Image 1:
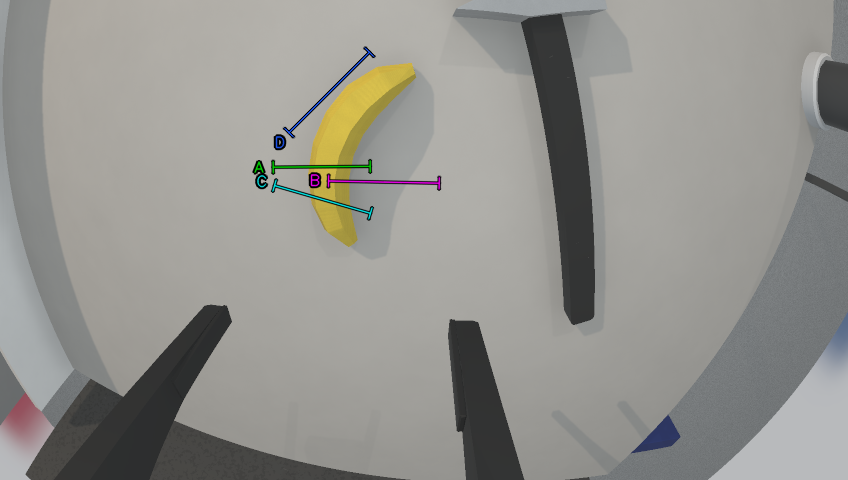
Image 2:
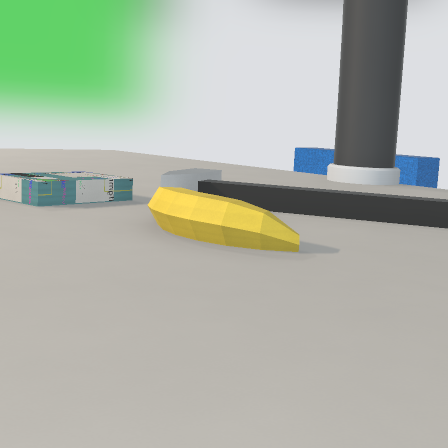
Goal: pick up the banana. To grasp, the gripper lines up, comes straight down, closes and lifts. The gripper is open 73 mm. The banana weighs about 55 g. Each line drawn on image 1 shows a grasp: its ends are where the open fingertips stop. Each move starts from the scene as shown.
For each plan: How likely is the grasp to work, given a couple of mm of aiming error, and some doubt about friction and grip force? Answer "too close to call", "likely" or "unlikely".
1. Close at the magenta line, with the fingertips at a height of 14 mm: unlikely
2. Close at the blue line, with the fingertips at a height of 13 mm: unlikely
